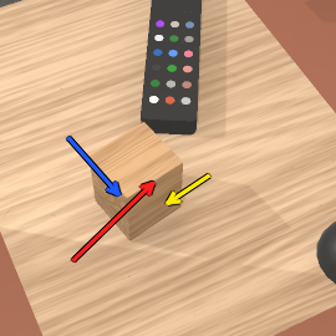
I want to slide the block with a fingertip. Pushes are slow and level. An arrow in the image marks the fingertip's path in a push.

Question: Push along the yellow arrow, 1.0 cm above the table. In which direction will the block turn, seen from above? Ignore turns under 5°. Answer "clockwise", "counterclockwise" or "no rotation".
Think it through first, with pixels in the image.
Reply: The push goes from (208, 175) to (168, 202).
In the image, it goes mostly left.
The center of mass is at (136, 182). Projected to the push's height, it's at (137, 196).
The push's line passes below the center of mass.
Pushing left, below the center of mass, turns it clockwise.
Answer: clockwise
